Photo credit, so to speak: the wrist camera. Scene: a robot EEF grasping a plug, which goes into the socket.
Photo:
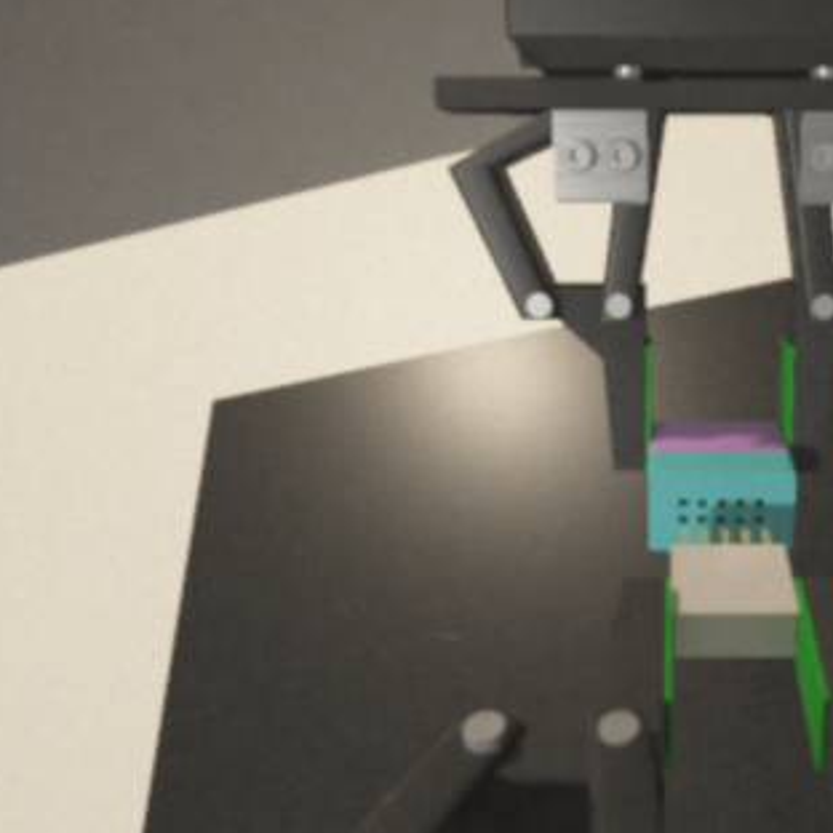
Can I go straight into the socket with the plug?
Yes. It's lined up and straight, so push it straight in.
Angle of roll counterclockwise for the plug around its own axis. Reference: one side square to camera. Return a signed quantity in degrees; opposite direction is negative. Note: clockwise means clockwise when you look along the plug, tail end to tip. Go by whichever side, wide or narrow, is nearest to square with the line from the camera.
-6.6
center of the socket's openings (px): (721, 511)
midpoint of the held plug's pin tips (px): (724, 540)
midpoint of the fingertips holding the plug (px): (732, 611)
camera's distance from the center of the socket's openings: 16.1 cm
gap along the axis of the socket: 10 mm
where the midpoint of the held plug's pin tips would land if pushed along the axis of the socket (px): (721, 511)
